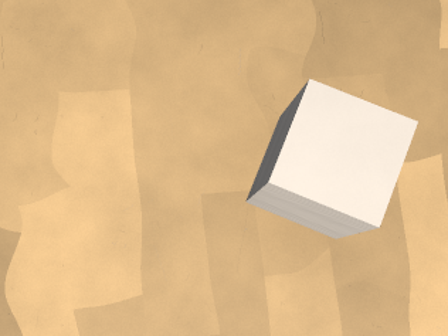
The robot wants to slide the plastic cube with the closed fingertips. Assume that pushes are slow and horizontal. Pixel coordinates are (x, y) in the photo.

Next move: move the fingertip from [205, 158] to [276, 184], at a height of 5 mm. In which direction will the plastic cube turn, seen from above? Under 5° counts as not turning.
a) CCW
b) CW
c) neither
a
